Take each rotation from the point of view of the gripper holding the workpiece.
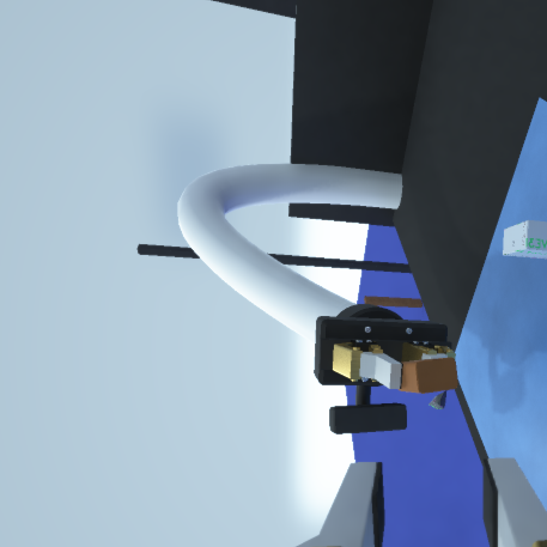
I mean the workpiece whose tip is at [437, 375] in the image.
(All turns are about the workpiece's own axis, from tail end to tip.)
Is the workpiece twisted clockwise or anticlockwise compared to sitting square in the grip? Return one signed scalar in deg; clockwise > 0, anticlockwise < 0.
+7

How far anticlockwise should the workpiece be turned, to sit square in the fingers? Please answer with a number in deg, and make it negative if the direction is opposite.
+7
